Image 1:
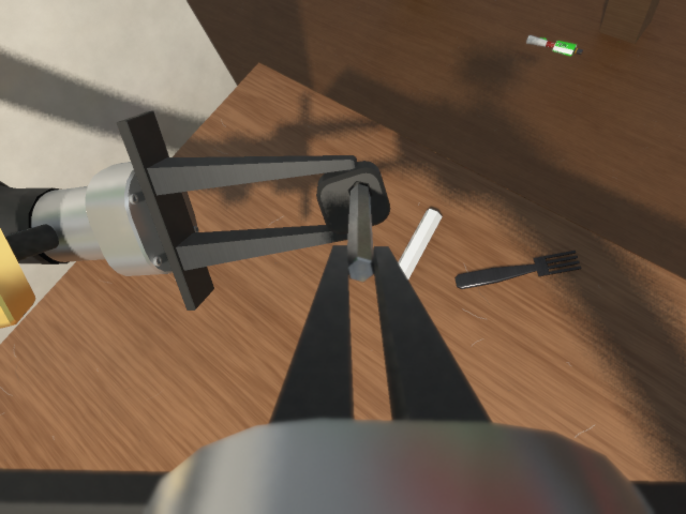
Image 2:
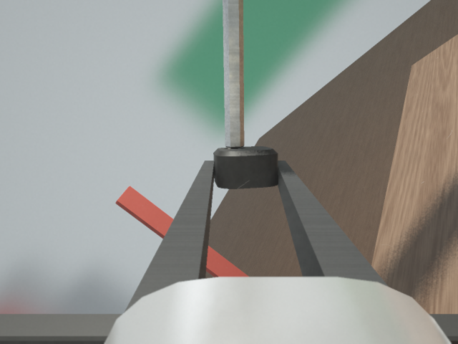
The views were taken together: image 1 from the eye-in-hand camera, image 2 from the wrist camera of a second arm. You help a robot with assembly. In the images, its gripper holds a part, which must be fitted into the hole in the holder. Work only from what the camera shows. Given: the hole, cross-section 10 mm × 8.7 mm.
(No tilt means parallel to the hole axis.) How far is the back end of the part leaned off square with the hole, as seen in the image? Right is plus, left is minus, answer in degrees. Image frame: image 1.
-2°
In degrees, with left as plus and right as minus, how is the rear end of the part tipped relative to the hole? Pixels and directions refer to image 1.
+2°
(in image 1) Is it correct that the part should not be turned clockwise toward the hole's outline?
Yes
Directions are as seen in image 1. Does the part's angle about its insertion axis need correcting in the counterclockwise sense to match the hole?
Yes.
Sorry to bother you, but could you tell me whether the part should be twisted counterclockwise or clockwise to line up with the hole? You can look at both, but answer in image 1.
Counterclockwise
